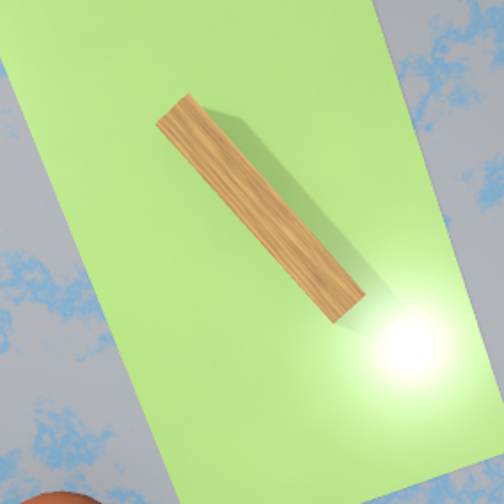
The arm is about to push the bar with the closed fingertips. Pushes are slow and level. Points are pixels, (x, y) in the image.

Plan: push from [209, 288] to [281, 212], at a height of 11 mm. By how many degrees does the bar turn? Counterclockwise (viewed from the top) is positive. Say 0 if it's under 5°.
21
